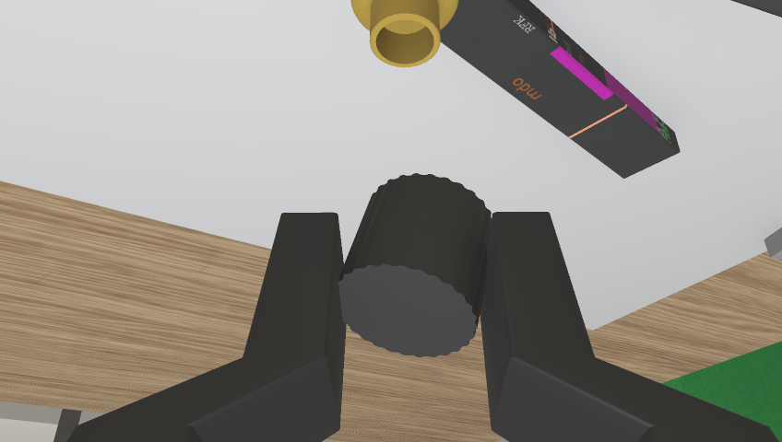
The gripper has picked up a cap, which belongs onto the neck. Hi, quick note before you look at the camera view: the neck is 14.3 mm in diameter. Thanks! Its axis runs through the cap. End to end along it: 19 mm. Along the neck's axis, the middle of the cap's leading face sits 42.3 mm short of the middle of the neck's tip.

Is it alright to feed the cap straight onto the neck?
No. Swing the cap's back end 13.2 degrees right and 13.5 degrees away from the camera, pivoting on its leading end. Move the cap 4 mm left and 1 mm towards the camera. Then slide it straight on.
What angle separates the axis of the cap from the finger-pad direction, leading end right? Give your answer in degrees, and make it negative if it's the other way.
13.6
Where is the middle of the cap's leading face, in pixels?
[430, 223]
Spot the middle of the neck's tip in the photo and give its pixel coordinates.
[405, 42]
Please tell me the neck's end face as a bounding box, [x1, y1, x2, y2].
[369, 14, 440, 68]
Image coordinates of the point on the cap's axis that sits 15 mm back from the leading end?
[410, 291]
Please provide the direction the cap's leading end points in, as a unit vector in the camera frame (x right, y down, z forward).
[0.24, -0.69, 0.68]
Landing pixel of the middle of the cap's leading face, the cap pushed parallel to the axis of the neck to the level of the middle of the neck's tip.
[424, 46]
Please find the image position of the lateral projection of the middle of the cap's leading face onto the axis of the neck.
[406, 220]
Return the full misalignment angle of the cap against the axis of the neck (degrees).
18.8 degrees
